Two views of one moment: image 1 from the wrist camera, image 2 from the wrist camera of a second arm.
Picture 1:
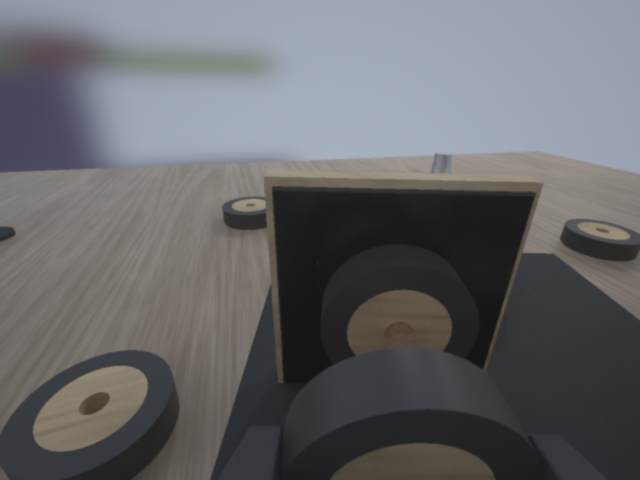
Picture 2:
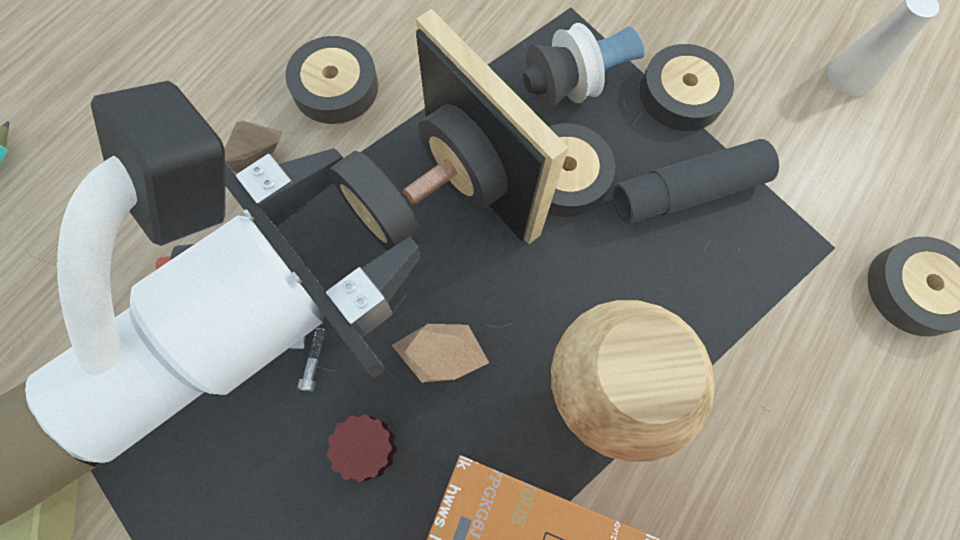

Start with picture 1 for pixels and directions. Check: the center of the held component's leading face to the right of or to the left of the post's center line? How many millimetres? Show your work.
Leading end at (393, 427), post at (417, 406)
Gap along the axis ≈ 5.5 mm
Pushed straight on, it lands at (390, 405)
Its miss has a component of 26.6 px to the left
Scale that way ≈ 4.16 px/mm
Offset = 26.6 / 4.16 = 6.4 mm
Answer: left, 6.4 mm

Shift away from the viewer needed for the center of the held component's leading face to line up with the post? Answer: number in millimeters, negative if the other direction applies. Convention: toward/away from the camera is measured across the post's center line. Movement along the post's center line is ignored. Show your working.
Picture 1: leading end at (393, 427), post at (417, 406)
Picture 2: leading end at (388, 195), post at (407, 198)
Let g be the gap along the axis, d the offset away from picture 1's camera, and s the offset to the right in picture 1
s ≈ -6.4 mm
In picture 1 it looks 3.4 mm out along the axis: 0.8 g + 0.59 d + 0.03 s = 3.4
In picture 2 it looks -6.0 mm across the axis (down is positive): 0.63 d + 0.78 s = -6.0
Solving: g = 5.7 mm, d = -1.6 mm
Answer: 1.6

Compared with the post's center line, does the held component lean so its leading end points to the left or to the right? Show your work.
Leading end at (393, 427)
10 mm back along its center line: (403, 475)
If it were straight, that would be at (401, 475)
The difference has a component of 1.9 px to the right
At about 5.03 px/mm, that's 1.9 / 5.03 = 0.4 mm
Its back end leans asin(0.4 / 10) = 2° that way, so its leading end points to the left
Answer: left
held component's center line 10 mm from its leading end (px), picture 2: (371, 208)
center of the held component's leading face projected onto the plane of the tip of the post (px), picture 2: (398, 188)
